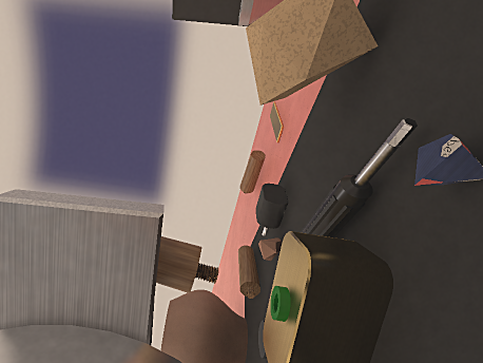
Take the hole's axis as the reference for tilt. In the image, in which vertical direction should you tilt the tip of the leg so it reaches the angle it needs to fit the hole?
Up

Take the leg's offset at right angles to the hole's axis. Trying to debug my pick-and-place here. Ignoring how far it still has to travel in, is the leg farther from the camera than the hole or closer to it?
Closer

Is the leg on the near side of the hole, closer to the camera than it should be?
Yes

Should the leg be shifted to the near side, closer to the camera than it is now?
No

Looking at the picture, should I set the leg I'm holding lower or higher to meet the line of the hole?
lower
